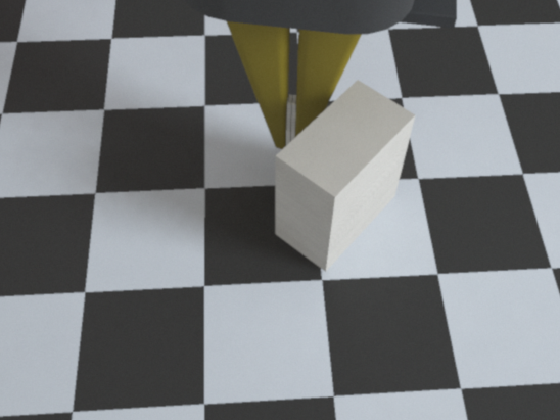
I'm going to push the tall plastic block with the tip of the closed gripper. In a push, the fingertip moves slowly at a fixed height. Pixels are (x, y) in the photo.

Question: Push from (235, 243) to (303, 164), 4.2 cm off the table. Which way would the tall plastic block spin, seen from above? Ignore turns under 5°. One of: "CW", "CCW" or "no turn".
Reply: CW
